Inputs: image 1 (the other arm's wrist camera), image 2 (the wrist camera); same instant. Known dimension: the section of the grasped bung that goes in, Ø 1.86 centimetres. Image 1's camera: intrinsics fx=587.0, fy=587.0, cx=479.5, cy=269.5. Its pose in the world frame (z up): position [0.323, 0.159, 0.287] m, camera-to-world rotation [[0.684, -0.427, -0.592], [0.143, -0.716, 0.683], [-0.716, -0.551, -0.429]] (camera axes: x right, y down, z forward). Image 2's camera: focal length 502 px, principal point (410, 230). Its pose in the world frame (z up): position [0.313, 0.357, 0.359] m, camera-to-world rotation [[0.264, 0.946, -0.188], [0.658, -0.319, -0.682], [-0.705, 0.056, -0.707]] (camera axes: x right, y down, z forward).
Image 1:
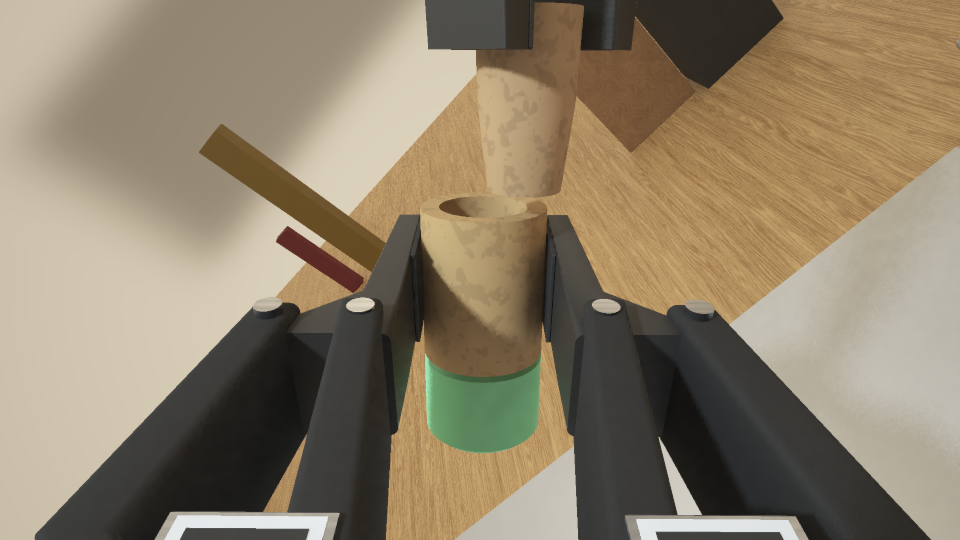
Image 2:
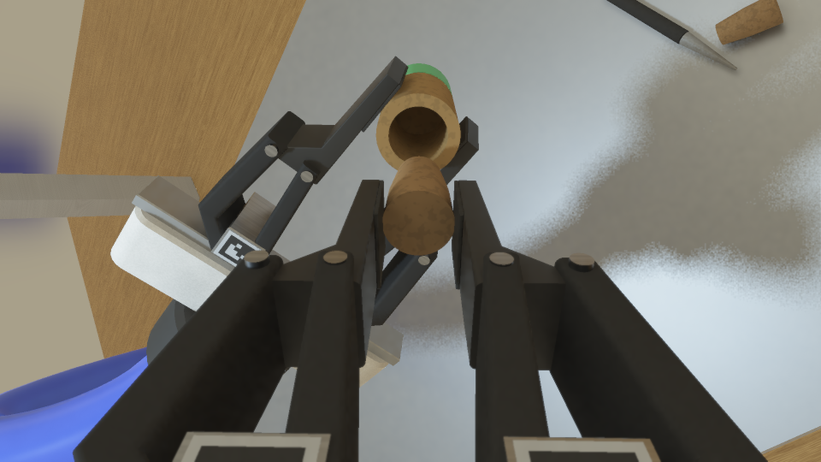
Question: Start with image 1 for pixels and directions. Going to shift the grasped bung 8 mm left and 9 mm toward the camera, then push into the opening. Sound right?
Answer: Not yet. That move goes the wrong way. Shift the grasped bung 8 mm left and 9 mm away from the camera. Then slide it straight in.
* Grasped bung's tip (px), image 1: (523, 189)
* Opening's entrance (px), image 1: (483, 206)
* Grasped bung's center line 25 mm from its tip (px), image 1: (527, 56)
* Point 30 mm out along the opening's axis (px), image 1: (484, 60)
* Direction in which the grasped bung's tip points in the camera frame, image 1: [0.00, 0.94, 0.34]
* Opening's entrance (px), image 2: (418, 136)
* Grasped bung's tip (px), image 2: (419, 177)
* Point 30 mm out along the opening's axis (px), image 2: (417, 169)
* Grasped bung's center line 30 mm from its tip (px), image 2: (418, 218)
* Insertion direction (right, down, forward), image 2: [0.02, -0.47, 0.88]
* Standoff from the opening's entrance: 6 mm
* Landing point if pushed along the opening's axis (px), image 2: (419, 171)
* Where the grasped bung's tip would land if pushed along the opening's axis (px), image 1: (522, 217)
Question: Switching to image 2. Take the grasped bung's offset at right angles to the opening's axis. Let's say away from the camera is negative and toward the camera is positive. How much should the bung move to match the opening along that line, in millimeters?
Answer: +12 mm
